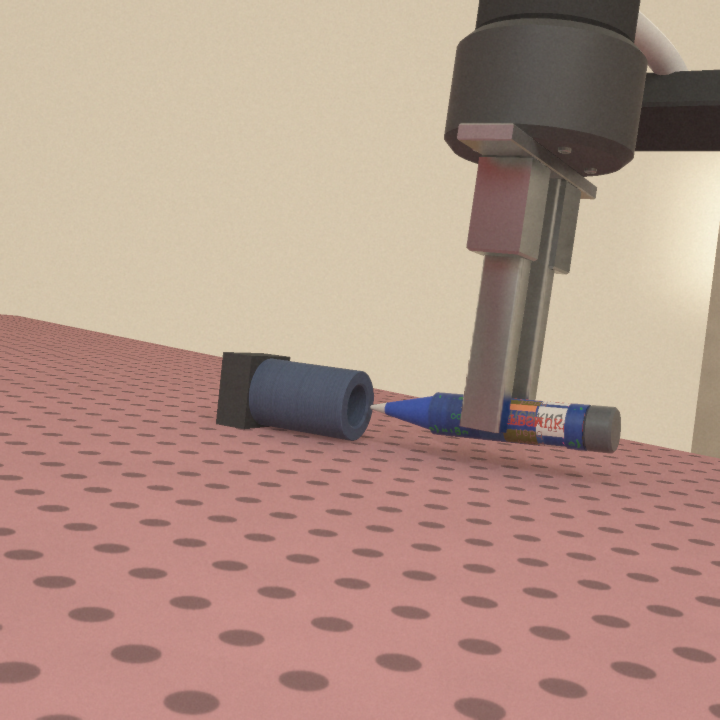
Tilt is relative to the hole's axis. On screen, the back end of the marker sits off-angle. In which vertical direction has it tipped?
Up
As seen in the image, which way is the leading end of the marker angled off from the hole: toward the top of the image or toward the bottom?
bottom
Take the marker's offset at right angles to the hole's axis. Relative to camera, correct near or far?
Near
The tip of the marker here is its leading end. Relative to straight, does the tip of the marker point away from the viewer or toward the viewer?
away
